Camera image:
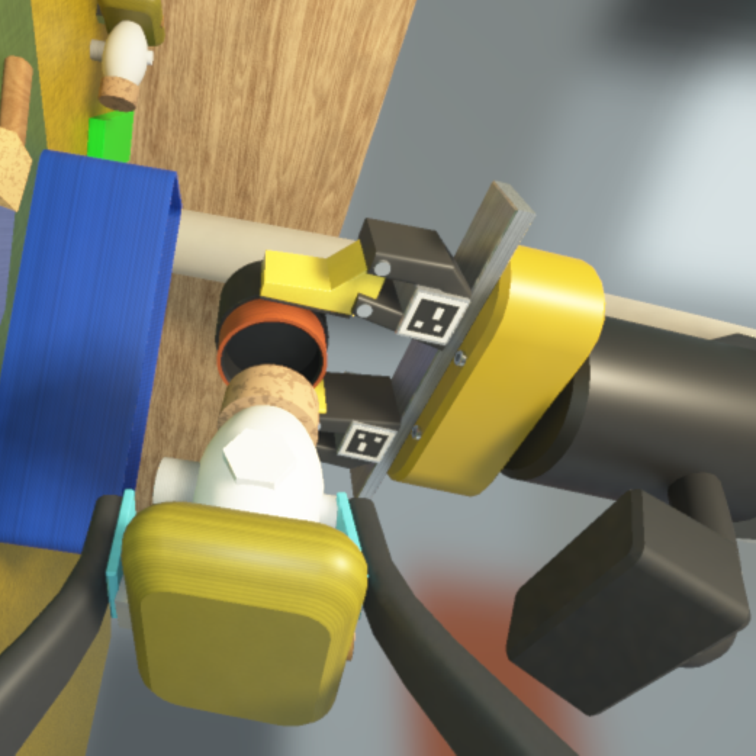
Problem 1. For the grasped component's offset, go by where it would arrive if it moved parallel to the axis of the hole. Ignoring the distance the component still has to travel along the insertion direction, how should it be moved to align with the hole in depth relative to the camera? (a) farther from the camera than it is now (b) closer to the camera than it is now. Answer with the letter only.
a

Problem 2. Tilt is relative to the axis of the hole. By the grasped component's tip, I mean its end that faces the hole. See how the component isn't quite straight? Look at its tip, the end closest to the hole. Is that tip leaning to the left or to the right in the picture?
Right

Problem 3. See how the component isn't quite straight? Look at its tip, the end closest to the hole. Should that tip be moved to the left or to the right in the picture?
Left

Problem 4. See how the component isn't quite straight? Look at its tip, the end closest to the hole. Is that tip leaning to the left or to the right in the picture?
Right
